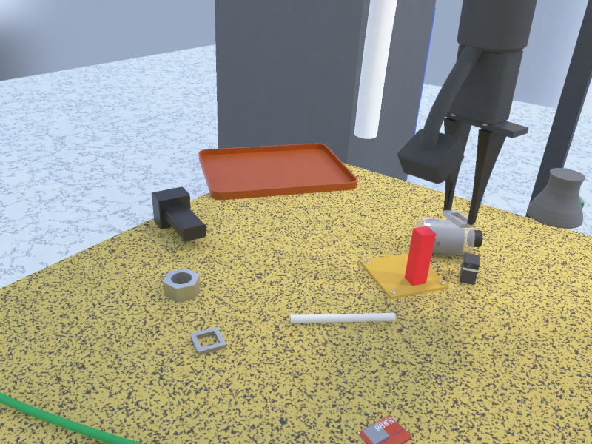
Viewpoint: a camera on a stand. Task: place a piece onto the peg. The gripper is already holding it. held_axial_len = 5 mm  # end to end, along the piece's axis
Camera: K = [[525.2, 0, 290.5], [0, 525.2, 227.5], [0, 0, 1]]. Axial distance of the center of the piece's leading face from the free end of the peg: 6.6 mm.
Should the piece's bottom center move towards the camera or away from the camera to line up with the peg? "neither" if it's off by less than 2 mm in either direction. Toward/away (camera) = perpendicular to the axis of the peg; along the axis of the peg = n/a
towards
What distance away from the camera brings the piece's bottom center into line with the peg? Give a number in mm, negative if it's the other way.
-23
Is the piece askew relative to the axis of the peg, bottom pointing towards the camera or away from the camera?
towards
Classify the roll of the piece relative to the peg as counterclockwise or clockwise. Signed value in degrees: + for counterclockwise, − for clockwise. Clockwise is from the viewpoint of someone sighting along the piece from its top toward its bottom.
16.4
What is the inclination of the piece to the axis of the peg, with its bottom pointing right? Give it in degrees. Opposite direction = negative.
-17.3
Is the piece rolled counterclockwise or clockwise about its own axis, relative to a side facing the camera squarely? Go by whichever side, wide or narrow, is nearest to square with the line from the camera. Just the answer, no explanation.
clockwise
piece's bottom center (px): [457, 220]
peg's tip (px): [424, 230]
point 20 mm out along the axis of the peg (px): [427, 213]
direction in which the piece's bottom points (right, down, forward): [-0.36, 0.83, 0.43]
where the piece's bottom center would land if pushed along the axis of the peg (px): [456, 226]
